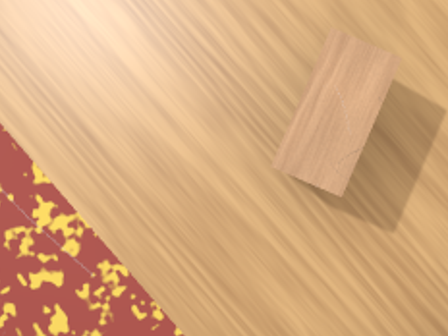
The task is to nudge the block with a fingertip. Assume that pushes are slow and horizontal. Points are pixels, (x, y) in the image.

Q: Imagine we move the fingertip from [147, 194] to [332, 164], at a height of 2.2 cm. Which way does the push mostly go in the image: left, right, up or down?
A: right

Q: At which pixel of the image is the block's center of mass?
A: [335, 117]

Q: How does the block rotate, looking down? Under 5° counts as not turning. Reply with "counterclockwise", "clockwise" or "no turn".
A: counterclockwise
